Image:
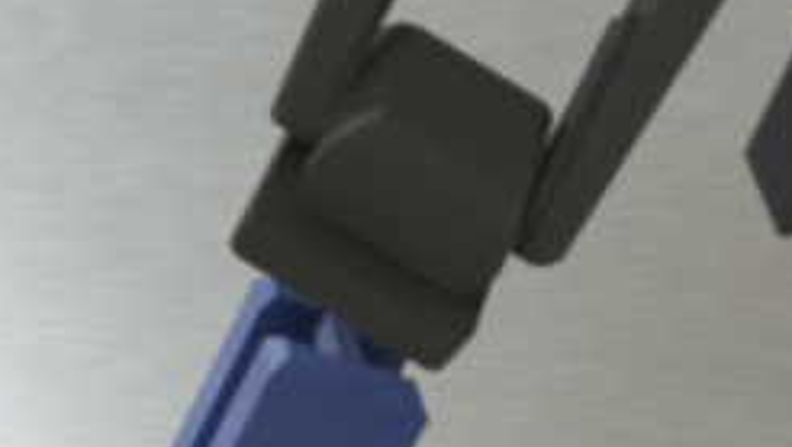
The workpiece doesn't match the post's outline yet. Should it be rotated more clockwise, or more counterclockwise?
It should be rotated more counterclockwise.
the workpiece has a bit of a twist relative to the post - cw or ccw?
cw
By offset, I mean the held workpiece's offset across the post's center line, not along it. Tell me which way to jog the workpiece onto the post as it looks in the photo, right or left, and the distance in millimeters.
Right, 4 millimeters
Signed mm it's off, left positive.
4 mm
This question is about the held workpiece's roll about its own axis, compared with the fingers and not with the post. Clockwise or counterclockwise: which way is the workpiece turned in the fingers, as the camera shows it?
clockwise
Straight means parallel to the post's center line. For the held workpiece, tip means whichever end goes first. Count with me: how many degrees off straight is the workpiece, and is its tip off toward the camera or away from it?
20 degrees, away from the camera.
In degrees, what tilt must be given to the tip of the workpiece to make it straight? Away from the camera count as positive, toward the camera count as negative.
-20°
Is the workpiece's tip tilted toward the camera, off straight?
No.
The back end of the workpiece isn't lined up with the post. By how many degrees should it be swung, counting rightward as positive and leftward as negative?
-8°
